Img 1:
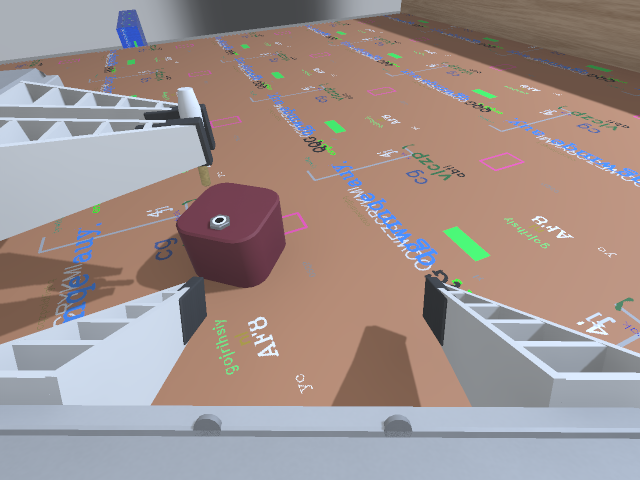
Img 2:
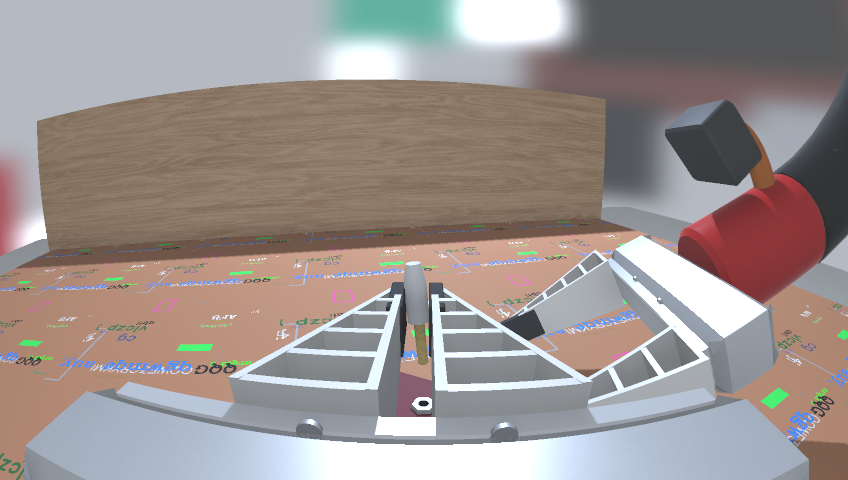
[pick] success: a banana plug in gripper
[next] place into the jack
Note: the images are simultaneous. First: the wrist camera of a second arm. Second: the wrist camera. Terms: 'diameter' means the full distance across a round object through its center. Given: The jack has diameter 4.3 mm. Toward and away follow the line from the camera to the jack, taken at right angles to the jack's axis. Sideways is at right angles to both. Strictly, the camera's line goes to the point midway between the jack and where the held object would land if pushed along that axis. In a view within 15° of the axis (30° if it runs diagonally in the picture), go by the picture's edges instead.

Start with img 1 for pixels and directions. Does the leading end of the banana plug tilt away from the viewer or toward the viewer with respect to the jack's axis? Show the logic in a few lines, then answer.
If it were straight, the banana plug would be seen about 60° from end-on
It's seen about 64° from end-on
Its top leans 64 - 60 = 4° away from the viewer, so its leading end points toward the viewer
Answer: Toward

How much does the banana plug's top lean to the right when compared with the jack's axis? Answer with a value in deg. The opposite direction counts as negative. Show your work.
Leading end at (206, 184)
30 mm back along its center line: (191, 115)
If it were straight, that would be at (185, 118)
The difference has a component of 5.7 px to the right
At about 2.7 px/mm, that's 5.7 / 2.7 = 2.1 mm
Its top leans asin(2.1 / 30) = 4° that way, so its leading end points to the left
Answer: +4

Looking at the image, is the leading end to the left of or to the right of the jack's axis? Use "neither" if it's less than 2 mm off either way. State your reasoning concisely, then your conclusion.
Leading end at (206, 184), jack at (219, 220)
Gap along the axis ≈ 20.3 mm
Pushed straight in, it lands at (217, 220)
Its miss has a component of 1.5 px to the left
Scale that way ≈ 2.14 px/mm
Offset = 1.5 / 2.14 = 0.7 mm
Answer: neither
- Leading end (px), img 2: (423, 363)
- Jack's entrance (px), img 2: (423, 403)
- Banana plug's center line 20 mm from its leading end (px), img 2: (418, 315)
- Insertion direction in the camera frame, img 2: [0.00, 0.97, 0.24]
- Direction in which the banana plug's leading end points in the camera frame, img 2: [0.09, 0.98, 0.19]
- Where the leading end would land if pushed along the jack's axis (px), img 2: (423, 404)
